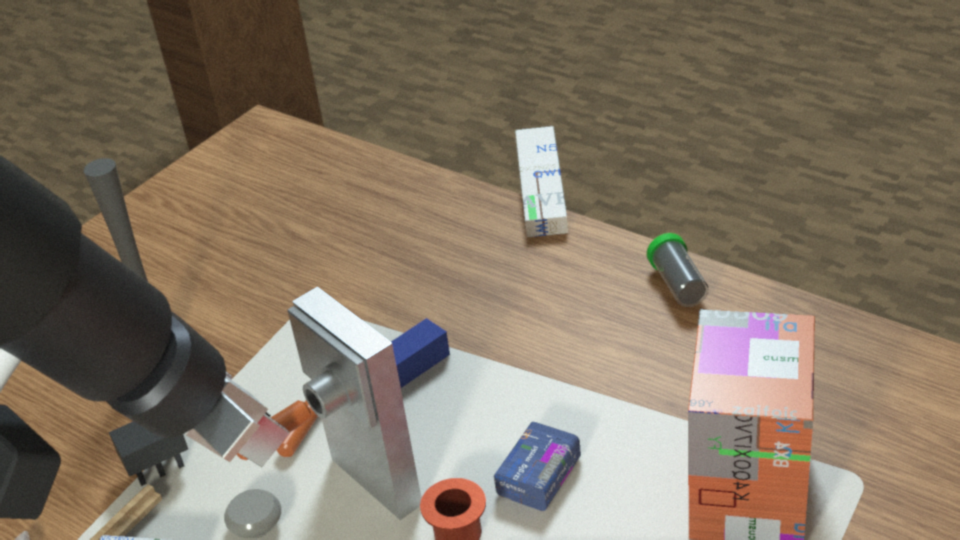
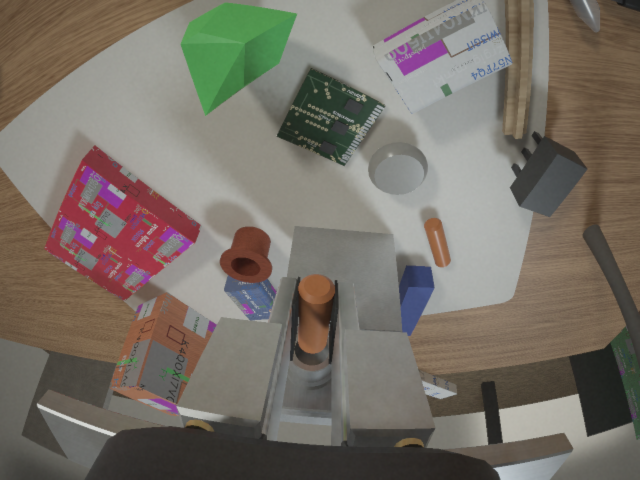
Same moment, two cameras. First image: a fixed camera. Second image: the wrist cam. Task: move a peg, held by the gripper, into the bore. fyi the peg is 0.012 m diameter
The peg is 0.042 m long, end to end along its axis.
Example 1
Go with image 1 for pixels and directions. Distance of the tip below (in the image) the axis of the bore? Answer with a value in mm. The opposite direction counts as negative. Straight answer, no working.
0.9
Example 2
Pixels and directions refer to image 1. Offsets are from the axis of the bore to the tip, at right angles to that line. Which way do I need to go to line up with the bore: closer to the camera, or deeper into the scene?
Closer to the camera.
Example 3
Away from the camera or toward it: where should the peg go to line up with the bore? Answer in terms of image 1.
Toward it
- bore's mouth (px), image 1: x=314, y=401
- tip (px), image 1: x=306, y=408
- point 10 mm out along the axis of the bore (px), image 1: x=298, y=411
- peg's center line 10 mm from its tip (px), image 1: x=290, y=418
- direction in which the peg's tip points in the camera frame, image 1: [0.75, -0.47, 0.46]
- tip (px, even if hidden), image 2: x=312, y=342
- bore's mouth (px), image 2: x=311, y=349
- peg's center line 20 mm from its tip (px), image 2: x=314, y=319
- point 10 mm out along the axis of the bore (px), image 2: x=312, y=339
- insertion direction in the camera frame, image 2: [-0.05, 0.67, 0.74]
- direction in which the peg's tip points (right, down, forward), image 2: [-0.05, 0.67, 0.74]
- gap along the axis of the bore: 5.1 mm
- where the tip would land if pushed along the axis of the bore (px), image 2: x=311, y=347
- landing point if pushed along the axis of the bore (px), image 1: x=314, y=403
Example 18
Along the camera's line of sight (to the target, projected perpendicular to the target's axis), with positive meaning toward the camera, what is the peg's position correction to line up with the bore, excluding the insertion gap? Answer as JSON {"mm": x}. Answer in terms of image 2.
{"mm": 1.2}
